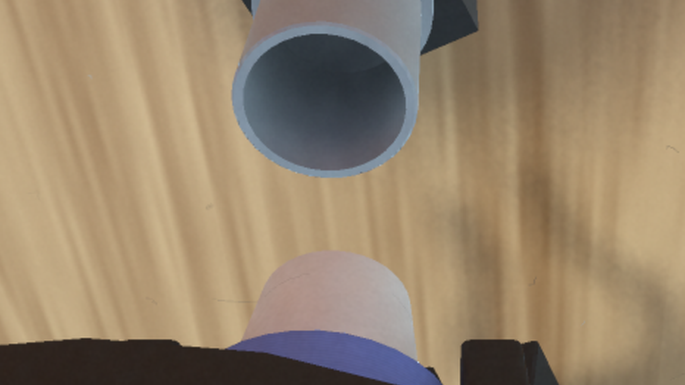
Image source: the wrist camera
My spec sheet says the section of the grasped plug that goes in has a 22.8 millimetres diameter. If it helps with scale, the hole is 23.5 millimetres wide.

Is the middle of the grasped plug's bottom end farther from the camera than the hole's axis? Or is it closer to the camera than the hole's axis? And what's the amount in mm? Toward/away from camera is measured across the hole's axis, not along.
farther, 13.0 mm
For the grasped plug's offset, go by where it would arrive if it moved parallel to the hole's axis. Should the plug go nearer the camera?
Yes
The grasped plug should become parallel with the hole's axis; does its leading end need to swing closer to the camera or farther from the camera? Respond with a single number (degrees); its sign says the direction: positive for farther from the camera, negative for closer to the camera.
-0.3
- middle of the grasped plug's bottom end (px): (336, 307)
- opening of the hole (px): (324, 105)
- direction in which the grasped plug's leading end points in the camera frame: [0.01, -0.54, 0.84]
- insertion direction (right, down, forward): [0.00, -0.54, 0.84]
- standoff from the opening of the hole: 26.6 mm
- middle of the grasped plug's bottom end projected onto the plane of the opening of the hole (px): (352, 181)
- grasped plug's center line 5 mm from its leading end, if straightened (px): (332, 336)
